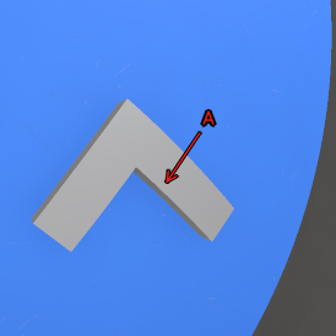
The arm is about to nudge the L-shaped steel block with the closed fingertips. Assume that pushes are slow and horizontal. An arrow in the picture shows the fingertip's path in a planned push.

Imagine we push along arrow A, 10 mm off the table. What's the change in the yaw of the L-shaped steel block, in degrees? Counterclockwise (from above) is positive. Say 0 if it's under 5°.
-10
